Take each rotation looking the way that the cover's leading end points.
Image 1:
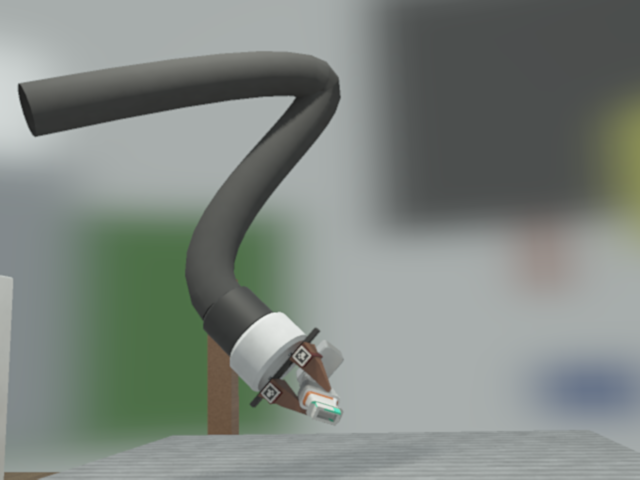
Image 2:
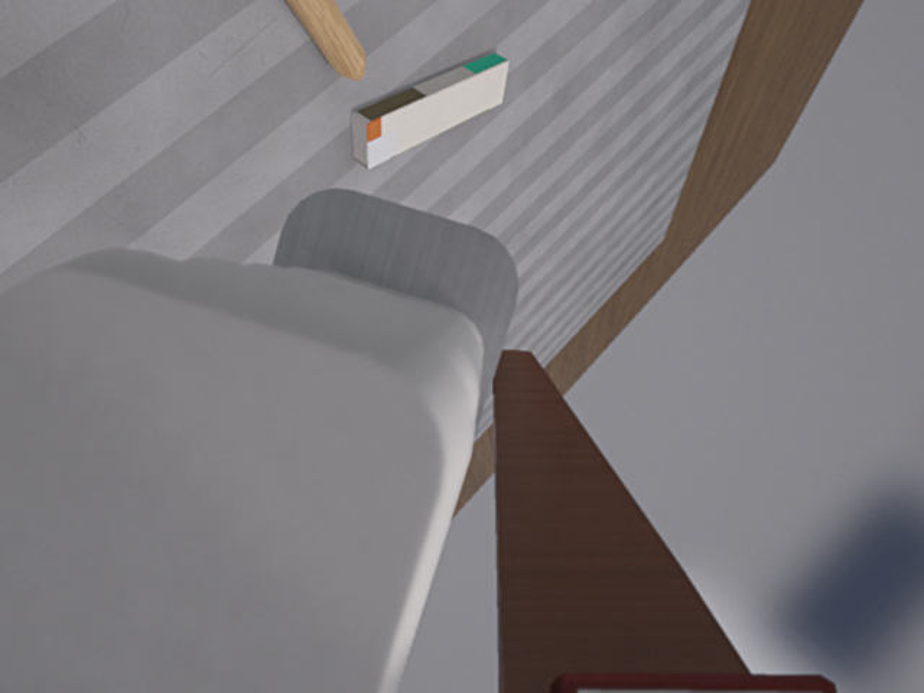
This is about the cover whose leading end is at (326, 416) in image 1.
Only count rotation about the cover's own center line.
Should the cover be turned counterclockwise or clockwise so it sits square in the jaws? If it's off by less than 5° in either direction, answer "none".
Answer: counterclockwise
